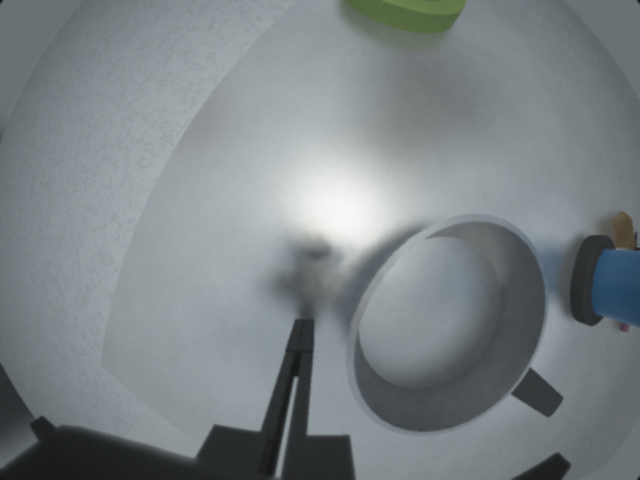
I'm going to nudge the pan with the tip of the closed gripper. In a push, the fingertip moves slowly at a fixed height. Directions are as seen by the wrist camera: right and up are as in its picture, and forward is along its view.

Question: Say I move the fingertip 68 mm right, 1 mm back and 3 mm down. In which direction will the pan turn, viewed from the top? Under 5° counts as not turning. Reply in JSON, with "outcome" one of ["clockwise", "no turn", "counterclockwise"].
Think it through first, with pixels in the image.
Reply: The push goes from [304, 330] to [418, 330].
In the image, it goes mostly right.
The center of mass is at [454, 331]. Projected to the push's height, it's at [448, 326].
The push's line passes through the center of mass.
Pushing right, through the center of mass, slides it with almost no turn.
Answer: {"outcome": "no turn"}

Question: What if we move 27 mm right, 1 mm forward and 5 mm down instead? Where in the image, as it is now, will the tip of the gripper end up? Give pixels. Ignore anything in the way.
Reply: [350, 337]

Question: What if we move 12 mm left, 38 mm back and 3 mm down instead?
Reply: [272, 365]

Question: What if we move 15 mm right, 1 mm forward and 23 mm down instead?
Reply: [329, 363]
